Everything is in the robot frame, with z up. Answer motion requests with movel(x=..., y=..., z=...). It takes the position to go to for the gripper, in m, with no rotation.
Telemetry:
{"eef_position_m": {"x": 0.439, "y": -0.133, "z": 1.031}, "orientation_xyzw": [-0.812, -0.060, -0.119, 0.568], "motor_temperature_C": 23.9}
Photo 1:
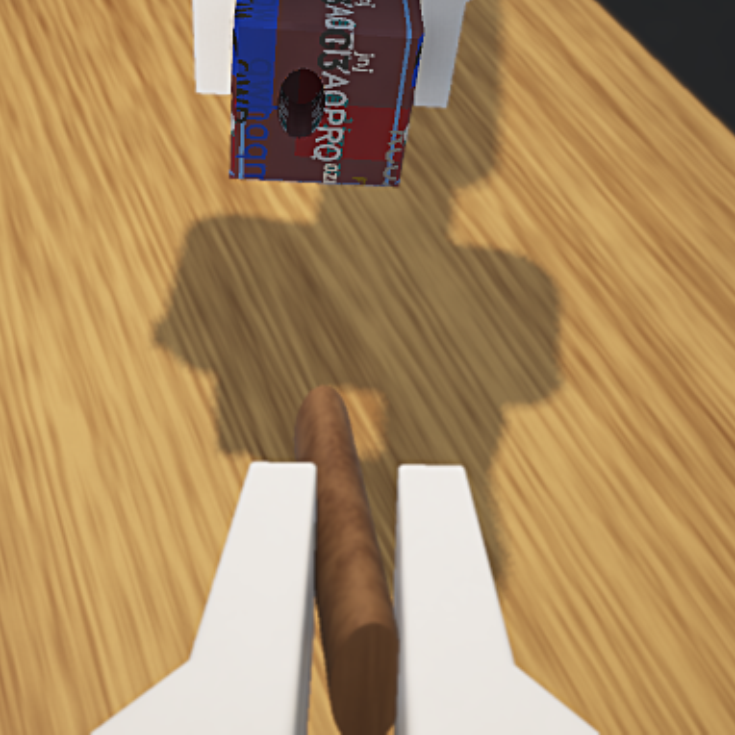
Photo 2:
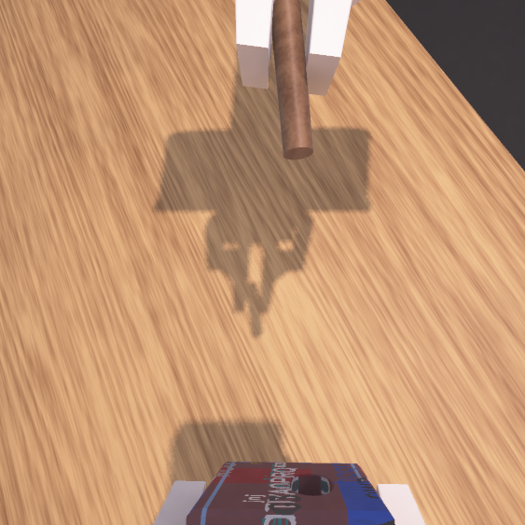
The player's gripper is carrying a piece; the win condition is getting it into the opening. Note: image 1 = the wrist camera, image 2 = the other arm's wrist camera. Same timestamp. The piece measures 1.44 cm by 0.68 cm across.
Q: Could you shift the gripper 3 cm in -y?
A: movel(x=0.439, y=-0.163, z=1.031)
